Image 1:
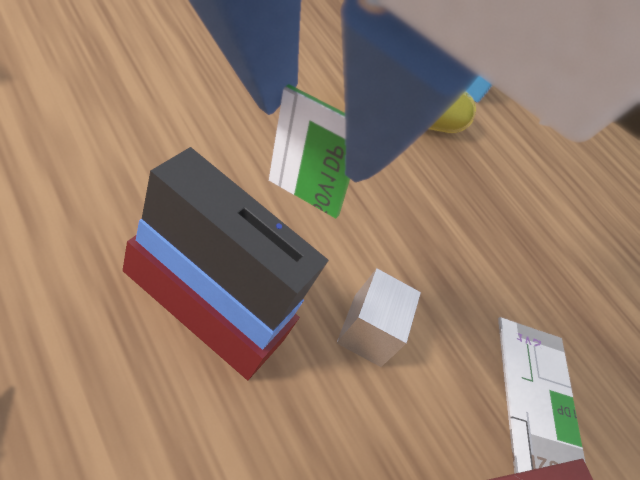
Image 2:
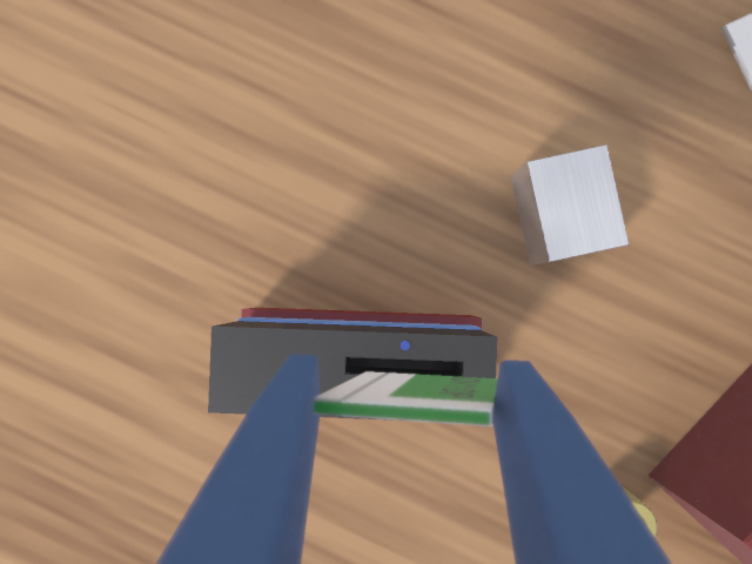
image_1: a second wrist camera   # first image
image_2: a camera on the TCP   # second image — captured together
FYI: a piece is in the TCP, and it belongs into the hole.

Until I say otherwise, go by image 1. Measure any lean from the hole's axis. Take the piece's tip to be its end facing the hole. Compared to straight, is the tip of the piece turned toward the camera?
Yes

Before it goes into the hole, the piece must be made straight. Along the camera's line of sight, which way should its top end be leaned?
Toward the camera

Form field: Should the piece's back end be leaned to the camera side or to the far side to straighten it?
The back end should be leaned 3° to the camera side.

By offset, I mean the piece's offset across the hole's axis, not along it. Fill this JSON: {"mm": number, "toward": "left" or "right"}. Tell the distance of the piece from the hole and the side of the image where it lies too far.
{"mm": 4.1, "toward": "right"}

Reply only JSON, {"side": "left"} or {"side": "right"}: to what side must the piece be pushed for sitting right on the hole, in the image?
{"side": "left"}

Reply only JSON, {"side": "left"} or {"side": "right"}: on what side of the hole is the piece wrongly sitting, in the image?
{"side": "right"}

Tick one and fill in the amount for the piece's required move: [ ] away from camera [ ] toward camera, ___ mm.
Away from camera, 0.8 mm

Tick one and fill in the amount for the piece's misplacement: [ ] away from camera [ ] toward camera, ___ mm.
Toward camera, 0.8 mm

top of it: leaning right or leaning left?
left

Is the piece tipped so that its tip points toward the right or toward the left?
Its tip points toward the right.

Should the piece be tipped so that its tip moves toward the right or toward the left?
Its tip should move toward the left.
